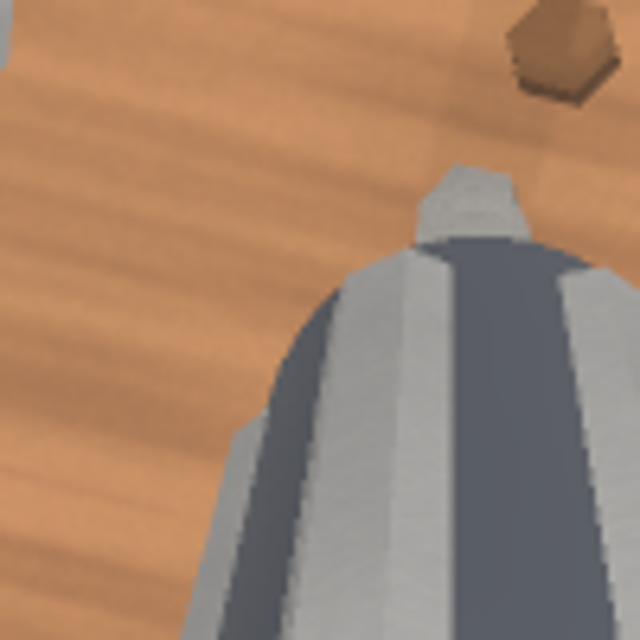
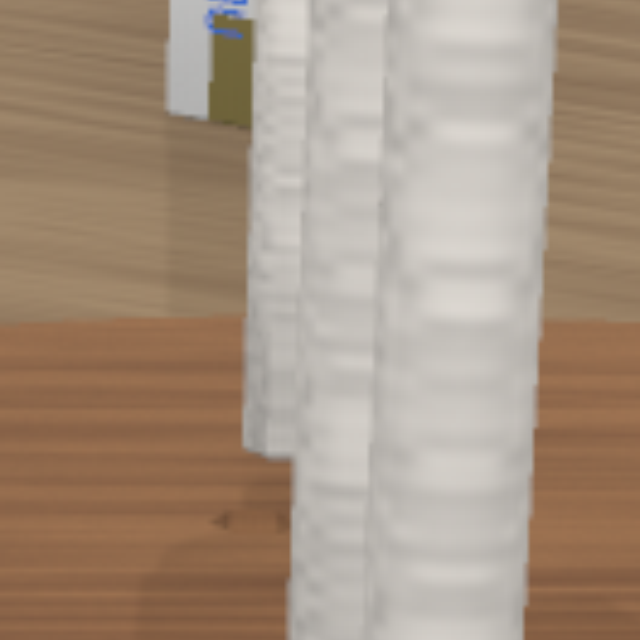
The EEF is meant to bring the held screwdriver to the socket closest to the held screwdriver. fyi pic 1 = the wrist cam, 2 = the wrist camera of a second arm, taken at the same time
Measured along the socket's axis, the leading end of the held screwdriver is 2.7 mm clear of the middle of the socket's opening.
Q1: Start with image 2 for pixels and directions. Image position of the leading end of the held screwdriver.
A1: (283, 451)
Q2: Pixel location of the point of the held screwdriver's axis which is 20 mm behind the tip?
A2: (292, 192)
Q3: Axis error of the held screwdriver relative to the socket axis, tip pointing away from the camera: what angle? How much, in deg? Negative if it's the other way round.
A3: 0
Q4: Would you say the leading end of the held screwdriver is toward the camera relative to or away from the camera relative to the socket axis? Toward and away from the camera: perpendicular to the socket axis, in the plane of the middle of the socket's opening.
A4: away
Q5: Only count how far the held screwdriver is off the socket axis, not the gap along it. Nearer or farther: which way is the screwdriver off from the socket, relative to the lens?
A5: Farther
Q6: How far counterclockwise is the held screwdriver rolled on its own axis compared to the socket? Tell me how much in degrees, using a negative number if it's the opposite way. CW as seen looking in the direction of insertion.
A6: 2
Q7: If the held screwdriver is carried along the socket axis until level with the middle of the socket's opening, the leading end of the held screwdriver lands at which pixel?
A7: (282, 485)
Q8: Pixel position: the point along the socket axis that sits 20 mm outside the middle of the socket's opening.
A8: (263, 254)
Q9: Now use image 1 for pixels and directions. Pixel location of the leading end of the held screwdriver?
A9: (472, 215)
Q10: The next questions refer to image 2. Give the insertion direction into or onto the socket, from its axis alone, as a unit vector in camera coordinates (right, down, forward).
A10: [-0.05, 0.96, 0.27]
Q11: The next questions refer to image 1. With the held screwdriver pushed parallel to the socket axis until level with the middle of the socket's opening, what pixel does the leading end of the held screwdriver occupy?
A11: (472, 208)
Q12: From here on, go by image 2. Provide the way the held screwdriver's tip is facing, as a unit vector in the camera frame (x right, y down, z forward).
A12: [-0.05, 0.96, 0.27]
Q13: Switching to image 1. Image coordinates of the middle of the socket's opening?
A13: (563, 49)
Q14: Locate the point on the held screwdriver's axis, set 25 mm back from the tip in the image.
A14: (475, 284)
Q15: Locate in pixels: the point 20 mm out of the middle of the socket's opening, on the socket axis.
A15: (573, 89)
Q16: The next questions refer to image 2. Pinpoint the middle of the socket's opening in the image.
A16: (255, 522)
